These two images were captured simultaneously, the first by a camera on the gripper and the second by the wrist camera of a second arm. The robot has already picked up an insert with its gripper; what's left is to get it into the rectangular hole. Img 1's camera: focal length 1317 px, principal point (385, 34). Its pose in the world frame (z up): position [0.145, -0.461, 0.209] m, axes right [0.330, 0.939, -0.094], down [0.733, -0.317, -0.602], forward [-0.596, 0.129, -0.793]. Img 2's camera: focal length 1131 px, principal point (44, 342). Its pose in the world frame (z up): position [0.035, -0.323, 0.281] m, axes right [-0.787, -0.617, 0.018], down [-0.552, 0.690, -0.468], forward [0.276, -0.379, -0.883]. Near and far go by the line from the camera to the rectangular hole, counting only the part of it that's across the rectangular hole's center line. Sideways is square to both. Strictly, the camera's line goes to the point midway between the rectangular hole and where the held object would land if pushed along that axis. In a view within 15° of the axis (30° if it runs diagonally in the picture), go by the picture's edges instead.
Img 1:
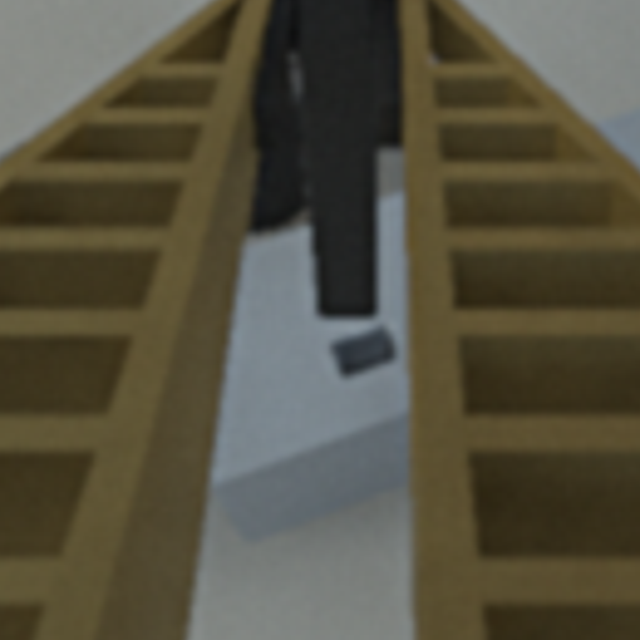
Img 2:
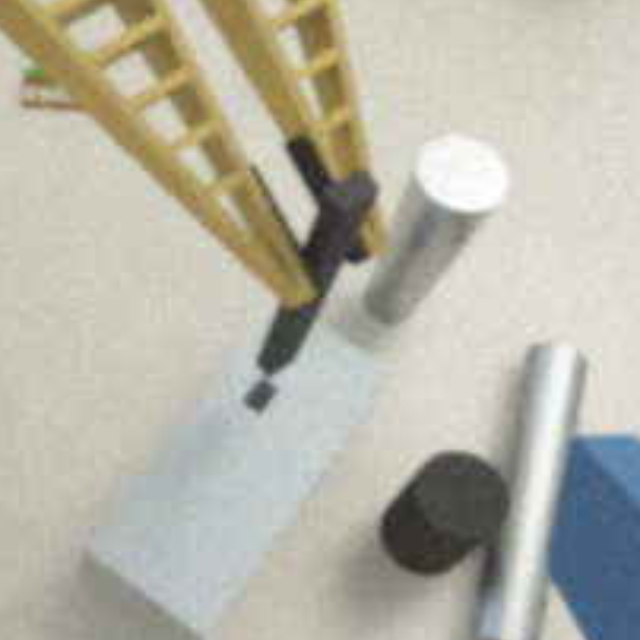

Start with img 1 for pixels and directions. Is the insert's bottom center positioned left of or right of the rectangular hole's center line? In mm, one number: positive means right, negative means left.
-0.6
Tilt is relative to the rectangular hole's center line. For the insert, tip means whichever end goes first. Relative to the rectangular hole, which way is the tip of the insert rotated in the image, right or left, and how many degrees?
Left, 6 degrees
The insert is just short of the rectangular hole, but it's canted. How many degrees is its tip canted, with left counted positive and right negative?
+6°
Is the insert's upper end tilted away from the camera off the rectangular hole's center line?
yes
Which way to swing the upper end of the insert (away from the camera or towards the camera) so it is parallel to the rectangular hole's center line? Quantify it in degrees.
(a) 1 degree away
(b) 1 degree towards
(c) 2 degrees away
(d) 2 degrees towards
d
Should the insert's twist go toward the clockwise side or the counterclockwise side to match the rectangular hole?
counterclockwise
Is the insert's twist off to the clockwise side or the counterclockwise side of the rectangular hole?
clockwise
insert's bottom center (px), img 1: (347, 301)
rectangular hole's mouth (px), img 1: (365, 350)
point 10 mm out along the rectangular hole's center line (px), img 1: (357, 321)
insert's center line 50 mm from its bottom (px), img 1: (337, 67)
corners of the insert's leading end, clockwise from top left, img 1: (317, 283), (379, 283), (379, 319), (315, 319)
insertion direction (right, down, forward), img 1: [0.09, 0.60, 0.79]
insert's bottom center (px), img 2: (274, 361)
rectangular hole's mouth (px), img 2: (260, 395)
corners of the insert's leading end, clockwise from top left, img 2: (253, 361), (282, 343), (296, 361), (267, 380)
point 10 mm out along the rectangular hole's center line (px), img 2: (268, 377)
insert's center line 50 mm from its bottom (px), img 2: (316, 269)
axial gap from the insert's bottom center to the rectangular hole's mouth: 17.2 mm
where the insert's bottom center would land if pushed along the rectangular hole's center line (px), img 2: (261, 392)
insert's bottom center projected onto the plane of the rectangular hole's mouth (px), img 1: (361, 353)
